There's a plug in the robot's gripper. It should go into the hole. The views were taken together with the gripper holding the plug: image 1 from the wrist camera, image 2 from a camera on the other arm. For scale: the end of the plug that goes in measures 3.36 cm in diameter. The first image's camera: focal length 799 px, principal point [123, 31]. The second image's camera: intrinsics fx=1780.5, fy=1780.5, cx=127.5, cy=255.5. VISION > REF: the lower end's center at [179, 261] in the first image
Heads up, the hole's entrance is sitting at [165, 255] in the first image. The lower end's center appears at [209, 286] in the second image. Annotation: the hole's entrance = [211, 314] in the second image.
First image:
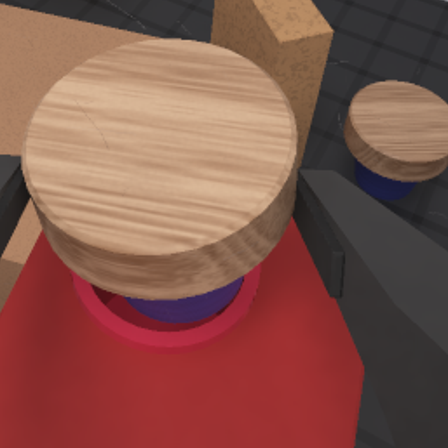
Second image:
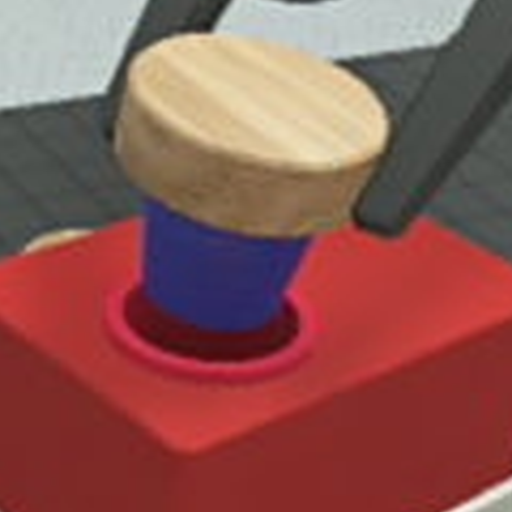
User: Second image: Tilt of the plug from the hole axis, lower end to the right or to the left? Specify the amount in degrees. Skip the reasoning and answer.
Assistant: left, 7 deg
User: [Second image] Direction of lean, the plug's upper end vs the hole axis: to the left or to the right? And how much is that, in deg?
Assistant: right, 7 deg
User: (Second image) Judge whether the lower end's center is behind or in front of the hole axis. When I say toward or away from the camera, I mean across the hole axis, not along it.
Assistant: behind
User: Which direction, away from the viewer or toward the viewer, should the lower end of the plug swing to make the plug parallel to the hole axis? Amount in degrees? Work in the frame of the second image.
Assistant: toward, 4 deg
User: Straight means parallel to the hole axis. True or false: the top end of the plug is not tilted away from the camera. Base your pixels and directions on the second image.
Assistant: True
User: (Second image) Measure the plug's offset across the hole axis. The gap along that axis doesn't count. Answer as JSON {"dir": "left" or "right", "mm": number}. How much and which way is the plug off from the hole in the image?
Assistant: {"dir": "left", "mm": 0.8}
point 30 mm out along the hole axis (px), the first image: [171, 167]
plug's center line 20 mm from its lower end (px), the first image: [169, 204]
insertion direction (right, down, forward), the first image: [0.00, 0.74, 0.68]
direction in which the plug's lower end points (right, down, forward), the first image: [0.14, 0.73, 0.67]
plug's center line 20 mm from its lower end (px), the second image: [233, 197]
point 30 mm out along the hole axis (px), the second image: [226, 171]
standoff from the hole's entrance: 3.5 mm
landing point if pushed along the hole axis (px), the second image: [208, 302]
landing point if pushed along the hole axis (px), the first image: [178, 270]
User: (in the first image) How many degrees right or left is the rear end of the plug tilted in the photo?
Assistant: 8° left.
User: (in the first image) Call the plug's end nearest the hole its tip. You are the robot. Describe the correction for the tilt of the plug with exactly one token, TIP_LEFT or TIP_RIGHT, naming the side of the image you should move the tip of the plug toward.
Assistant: TIP_LEFT
